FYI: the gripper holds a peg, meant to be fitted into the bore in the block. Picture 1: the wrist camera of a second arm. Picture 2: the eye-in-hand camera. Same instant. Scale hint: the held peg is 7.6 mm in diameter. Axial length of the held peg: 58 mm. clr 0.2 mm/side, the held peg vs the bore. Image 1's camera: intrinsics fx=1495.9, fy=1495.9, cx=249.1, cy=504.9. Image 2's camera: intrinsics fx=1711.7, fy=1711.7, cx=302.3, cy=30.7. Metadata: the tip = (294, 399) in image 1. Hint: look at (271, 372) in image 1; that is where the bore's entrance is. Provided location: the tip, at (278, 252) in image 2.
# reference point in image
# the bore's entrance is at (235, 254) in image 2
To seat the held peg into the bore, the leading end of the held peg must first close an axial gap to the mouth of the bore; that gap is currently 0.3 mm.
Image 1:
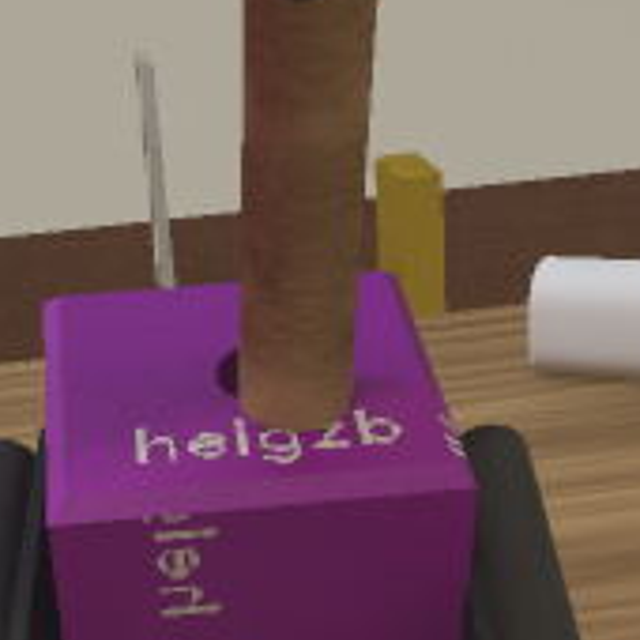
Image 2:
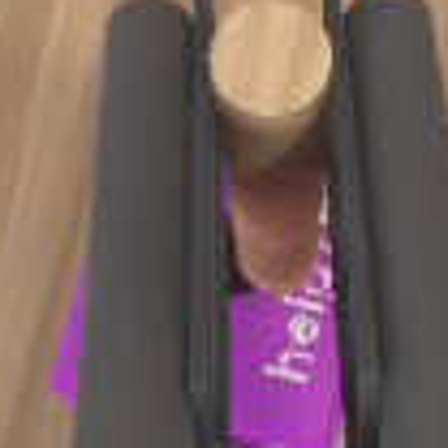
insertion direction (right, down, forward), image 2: [-0.01, 0.30, 0.95]
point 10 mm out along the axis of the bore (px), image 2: (231, 234)
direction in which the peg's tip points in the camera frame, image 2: [0.00, 0.33, 0.94]
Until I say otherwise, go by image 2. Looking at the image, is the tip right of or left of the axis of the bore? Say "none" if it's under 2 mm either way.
right
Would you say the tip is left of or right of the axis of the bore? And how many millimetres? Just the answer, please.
right, 4 mm
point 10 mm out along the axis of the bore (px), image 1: (269, 246)
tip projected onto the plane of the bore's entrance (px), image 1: (294, 403)
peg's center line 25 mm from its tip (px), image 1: (308, 41)
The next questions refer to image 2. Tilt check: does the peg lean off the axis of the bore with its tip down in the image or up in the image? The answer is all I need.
down
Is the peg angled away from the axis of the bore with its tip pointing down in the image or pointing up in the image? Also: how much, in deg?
down, 2°
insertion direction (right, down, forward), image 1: [0.02, 0.78, 0.63]
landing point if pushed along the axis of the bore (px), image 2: (278, 253)
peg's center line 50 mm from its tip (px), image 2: (272, 94)
